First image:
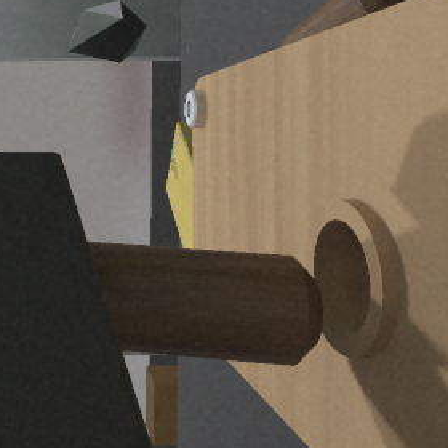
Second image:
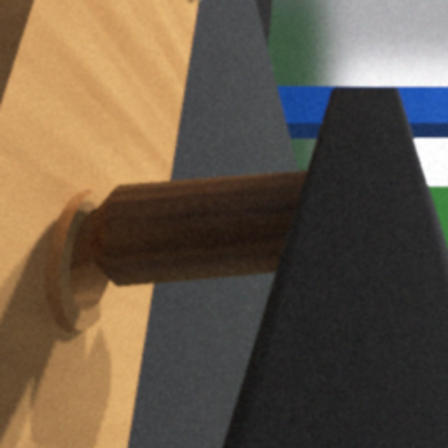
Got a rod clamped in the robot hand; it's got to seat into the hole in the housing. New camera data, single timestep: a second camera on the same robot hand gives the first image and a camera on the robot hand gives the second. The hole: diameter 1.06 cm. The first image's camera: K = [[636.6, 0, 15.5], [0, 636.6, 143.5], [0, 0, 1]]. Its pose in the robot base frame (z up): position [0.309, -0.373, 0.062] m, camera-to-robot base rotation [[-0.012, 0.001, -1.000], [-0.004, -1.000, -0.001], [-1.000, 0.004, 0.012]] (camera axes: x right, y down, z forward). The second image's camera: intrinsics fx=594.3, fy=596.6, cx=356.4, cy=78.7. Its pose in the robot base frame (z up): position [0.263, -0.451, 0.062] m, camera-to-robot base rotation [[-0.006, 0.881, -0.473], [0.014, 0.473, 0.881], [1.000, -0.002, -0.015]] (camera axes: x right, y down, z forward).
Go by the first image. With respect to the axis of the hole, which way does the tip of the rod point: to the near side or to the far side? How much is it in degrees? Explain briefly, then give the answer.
If it were straight, the rod would be seen about 67° from end-on
It's seen about 71° from end-on
Its rear end leans 71 - 67 = 4° to the far side, so its tip points to the near side
So: 4 degrees to the near side
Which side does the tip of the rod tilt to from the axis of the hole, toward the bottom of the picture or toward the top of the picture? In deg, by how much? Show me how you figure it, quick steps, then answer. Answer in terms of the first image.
Tip at (310, 311)
10 mm back along its center line: (203, 302)
If it were straight, that would be at (205, 311)
The difference has a component of 8.6 px toward the top of the picture
At about 10.69 px/mm, that's 8.6 / 10.69 = 0.8 mm
Its rear end leans asin(0.8 / 10) = 5° that way, so its tip points toward the bottom of the picture
So: 5 degrees down
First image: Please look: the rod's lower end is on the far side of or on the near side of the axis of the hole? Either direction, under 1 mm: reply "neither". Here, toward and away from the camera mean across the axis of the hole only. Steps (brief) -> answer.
The first image: tip at (310, 311), hole at (339, 276)
The second image: tip at (102, 236), hole at (94, 258)
Let g be the gap along the axis, d the offset away from the first image's camera, and s the offset downward in the first image
s ≈ 3.2 mm
In the first image it looks 2.8 mm out along the axis: 0.9 g + 0.43 d - 0.01 s = 2.8
In the second image it looks -2.2 mm across the axis (down is positive): -1.0 d + 0.03 s = -2.2
Solving: g = 2.0 mm, d = 2.3 mm
So: far side
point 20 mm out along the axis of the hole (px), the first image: (124, 276)
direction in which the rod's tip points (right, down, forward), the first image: [0.99, 0.05, -0.11]
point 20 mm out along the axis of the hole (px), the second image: (278, 258)
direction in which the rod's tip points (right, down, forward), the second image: [-0.99, 0.06, -0.08]
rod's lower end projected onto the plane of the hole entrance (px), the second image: (83, 236)
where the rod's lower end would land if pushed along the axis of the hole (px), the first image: (331, 311)
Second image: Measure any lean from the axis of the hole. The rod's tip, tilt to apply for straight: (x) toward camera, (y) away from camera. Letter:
y
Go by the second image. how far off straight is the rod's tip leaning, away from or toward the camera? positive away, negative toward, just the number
-5°
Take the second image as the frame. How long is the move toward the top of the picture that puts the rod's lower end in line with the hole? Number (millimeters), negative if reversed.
-2.2
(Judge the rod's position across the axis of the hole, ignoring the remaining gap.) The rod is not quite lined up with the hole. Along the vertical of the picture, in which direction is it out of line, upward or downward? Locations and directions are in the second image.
Upward
